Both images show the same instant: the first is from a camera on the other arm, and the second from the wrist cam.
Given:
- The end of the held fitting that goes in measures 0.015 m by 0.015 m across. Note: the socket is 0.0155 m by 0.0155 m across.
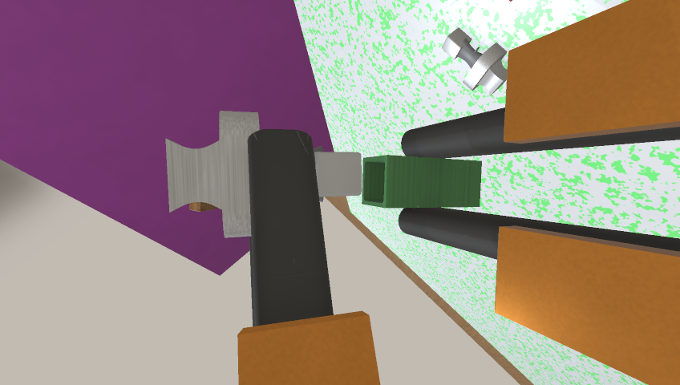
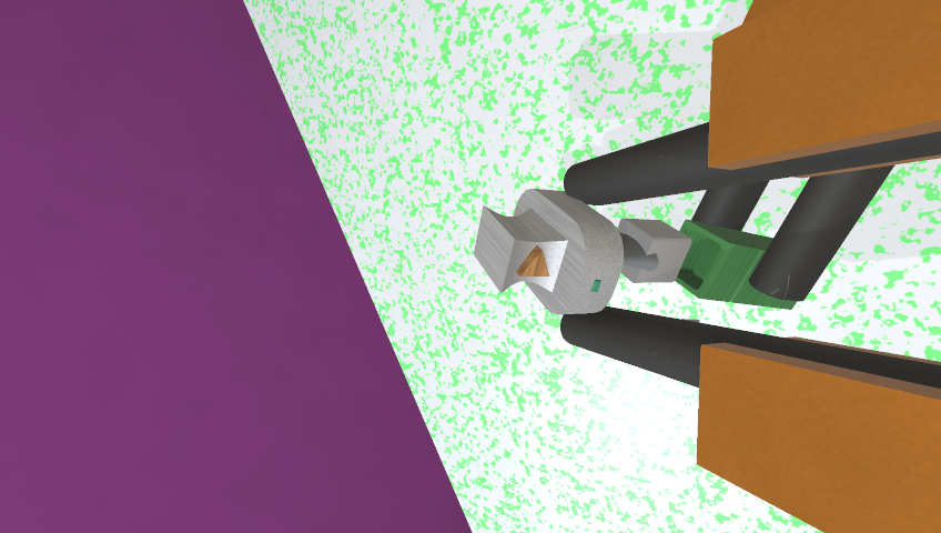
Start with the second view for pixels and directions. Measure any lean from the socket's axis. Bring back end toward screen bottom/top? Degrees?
Toward screen top, 7°
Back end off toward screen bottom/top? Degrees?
Toward screen bottom, 7°
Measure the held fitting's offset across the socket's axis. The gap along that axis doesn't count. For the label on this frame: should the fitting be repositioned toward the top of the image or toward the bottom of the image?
Bottom
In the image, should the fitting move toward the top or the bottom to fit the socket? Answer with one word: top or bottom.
bottom
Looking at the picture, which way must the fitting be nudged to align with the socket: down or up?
Down
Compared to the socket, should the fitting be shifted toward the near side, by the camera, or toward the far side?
Toward the near side, 2.4 mm.
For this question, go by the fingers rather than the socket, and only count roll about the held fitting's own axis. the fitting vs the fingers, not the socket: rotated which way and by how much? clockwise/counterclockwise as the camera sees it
clockwise, 27°
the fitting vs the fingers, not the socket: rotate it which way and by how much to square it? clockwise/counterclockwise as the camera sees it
counterclockwise, 27°
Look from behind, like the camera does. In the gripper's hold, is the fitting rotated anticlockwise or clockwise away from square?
It's rotated clockwise by 27 degrees.
